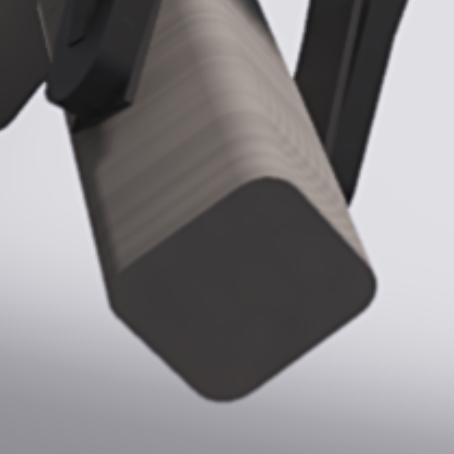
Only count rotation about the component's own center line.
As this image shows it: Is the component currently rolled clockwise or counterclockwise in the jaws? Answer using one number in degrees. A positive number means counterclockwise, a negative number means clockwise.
-17
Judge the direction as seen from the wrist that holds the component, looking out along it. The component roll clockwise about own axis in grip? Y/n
no
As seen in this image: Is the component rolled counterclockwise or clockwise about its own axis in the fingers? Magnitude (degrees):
clockwise, 17°
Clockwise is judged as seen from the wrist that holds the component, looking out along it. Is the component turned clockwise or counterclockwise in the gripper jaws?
counterclockwise
